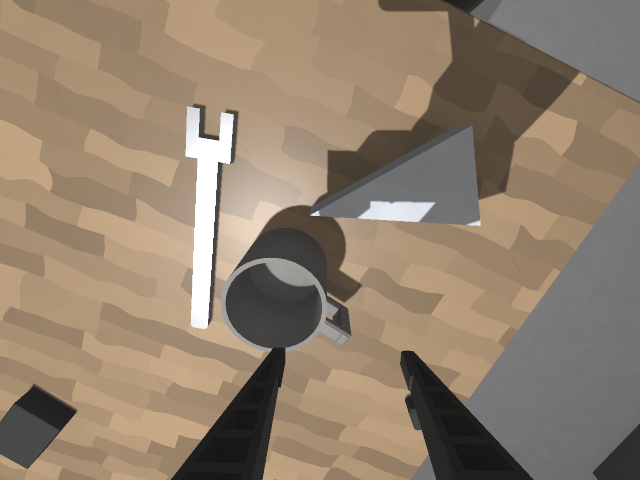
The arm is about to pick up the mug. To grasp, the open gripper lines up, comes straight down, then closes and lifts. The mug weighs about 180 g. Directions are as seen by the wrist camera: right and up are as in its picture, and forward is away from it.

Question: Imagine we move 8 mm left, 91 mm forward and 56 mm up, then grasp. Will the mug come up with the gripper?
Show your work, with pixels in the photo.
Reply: Open fingertips: (287, 240) and (360, 242)
Their height above the table: 40 mm
Way in: a finger hits the mug at (279, 258).
Answer: No.

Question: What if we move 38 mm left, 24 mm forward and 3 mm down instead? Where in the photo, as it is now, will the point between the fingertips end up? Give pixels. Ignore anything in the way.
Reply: (272, 346)

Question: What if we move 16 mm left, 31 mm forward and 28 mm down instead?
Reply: (312, 384)

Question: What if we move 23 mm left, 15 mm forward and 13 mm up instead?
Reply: (298, 321)

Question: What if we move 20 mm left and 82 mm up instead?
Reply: (303, 191)
